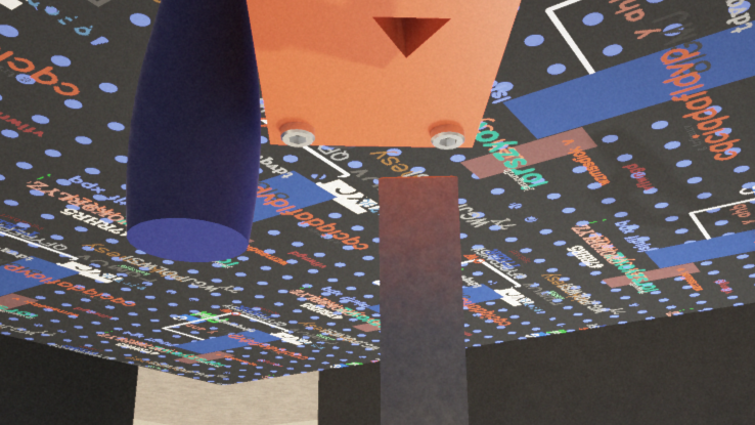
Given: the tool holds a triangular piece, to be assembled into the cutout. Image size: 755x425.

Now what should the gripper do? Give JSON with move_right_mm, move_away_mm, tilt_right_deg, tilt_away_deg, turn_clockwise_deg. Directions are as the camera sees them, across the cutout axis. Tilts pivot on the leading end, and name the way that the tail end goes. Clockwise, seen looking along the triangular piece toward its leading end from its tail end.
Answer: {"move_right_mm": -0.6, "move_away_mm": -5.2, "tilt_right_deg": 0, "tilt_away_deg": 0, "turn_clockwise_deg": 4}

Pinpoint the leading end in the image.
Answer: (417, 185)

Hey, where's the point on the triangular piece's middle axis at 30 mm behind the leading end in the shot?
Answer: (422, 388)

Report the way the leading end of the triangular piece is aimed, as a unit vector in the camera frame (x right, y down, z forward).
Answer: [-0.01, -0.94, 0.33]

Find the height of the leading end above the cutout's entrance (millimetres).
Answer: 22.9 mm

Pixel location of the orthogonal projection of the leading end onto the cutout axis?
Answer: (413, 169)

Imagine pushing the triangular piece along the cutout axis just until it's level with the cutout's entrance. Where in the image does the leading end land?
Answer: (414, 52)

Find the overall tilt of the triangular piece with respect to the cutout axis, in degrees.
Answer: 0°
